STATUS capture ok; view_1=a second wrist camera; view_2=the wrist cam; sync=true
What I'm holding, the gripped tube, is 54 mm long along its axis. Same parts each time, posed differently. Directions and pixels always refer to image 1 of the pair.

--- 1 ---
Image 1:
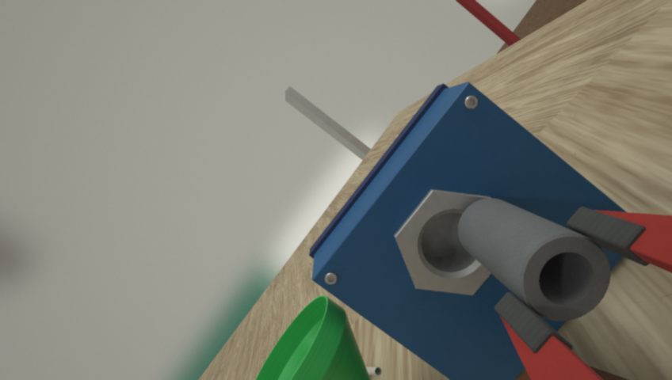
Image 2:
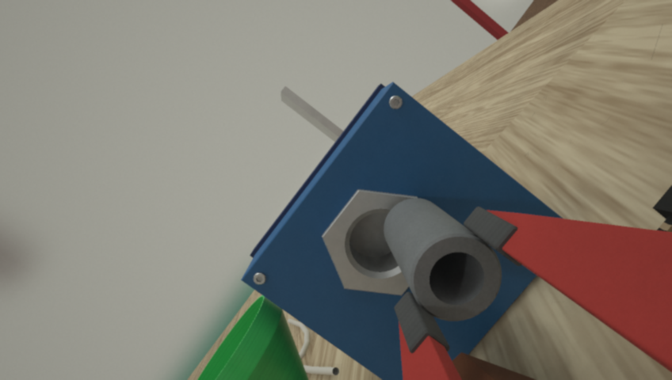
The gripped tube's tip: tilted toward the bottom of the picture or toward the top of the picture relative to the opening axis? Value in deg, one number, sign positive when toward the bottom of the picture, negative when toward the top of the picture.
0

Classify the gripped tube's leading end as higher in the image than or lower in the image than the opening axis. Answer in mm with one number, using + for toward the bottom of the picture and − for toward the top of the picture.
-6.7

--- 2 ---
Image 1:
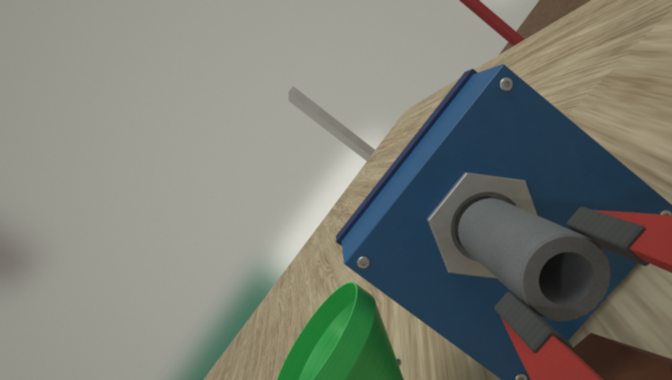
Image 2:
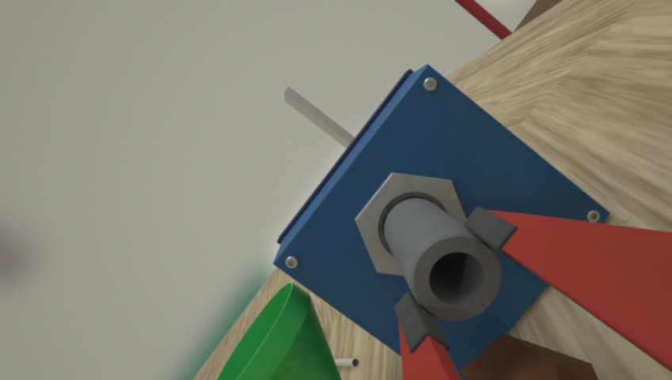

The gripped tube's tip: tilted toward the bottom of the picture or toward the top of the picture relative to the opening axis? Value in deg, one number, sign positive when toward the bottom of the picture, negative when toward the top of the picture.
0

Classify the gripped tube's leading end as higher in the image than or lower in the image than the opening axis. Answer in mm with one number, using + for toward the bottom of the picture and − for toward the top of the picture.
0.0

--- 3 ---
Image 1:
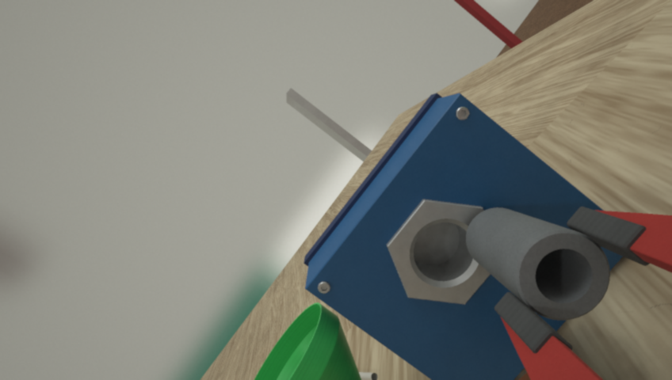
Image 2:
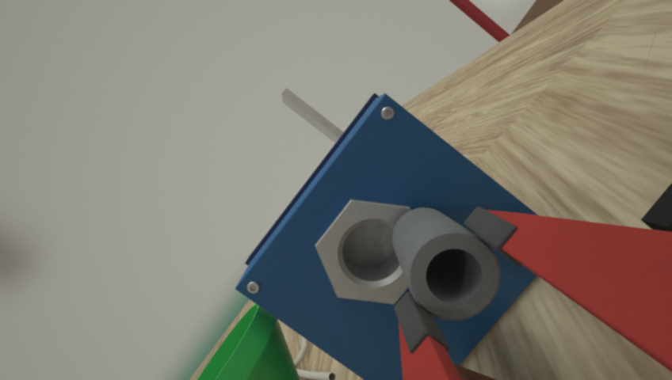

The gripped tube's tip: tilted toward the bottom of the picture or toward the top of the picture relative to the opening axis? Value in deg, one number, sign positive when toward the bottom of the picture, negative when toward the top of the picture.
5

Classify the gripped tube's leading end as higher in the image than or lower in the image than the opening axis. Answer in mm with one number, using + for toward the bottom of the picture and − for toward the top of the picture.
-7.0

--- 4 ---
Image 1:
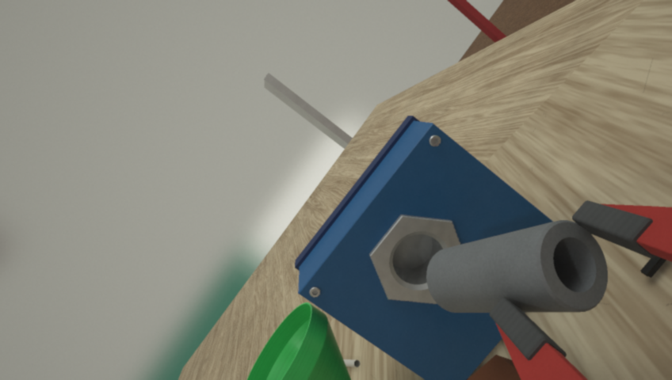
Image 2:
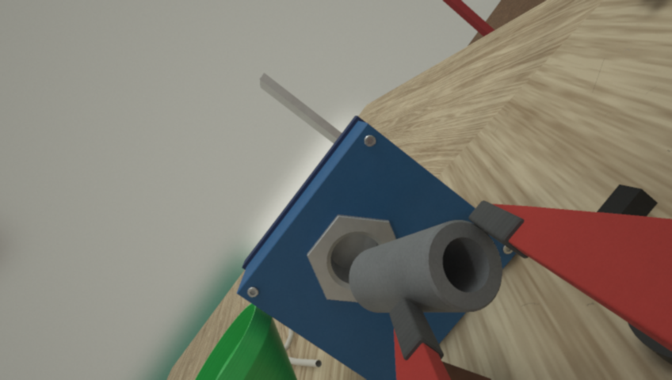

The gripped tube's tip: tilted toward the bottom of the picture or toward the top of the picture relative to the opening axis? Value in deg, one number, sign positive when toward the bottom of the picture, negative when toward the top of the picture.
25

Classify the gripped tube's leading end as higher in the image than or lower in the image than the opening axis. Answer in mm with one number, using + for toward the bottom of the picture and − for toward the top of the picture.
-5.3

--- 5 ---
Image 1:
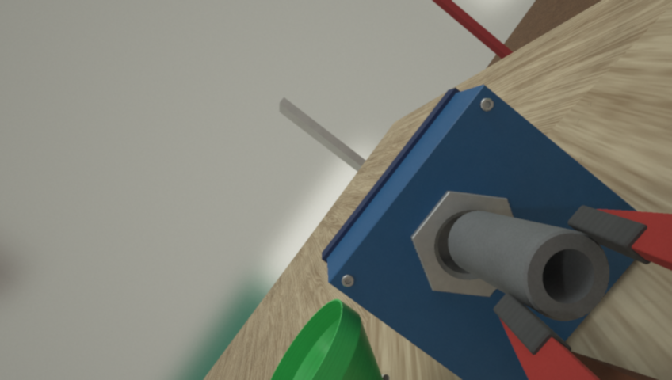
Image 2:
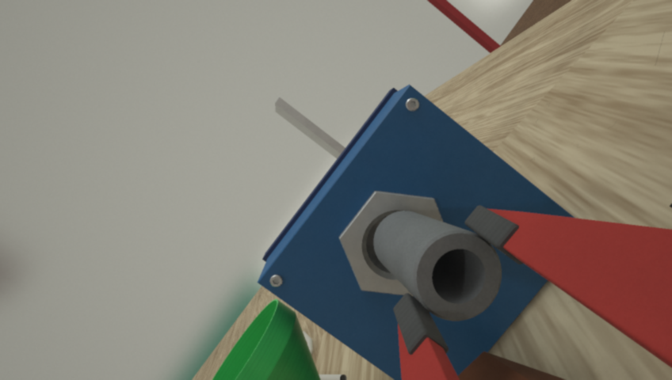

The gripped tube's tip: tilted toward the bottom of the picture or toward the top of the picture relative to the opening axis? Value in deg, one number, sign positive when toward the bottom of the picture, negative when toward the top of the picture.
4

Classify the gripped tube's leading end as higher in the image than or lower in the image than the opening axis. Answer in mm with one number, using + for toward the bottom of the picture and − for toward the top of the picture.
-2.3

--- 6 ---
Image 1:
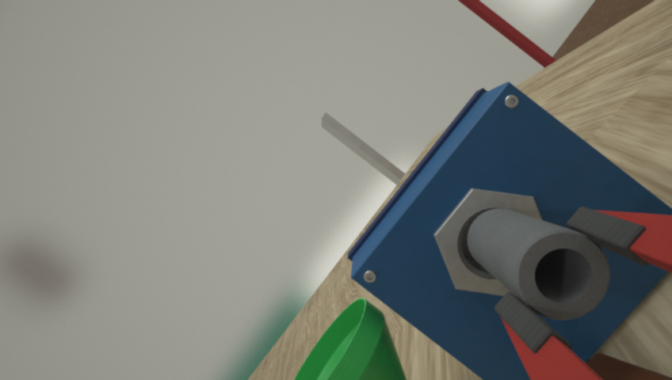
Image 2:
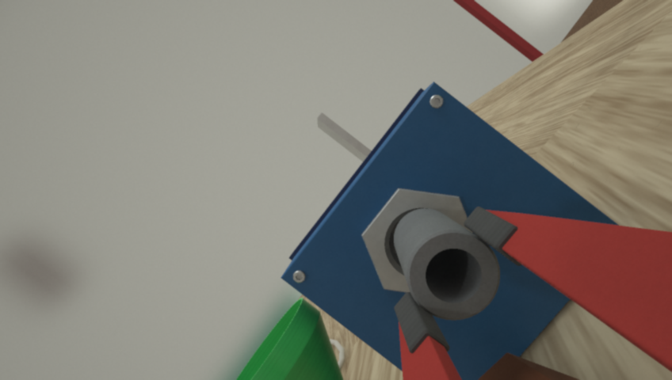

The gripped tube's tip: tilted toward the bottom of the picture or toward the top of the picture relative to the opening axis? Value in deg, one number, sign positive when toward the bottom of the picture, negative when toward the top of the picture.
2

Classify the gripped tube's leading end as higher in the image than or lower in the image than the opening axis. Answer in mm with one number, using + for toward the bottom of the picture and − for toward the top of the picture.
-2.0
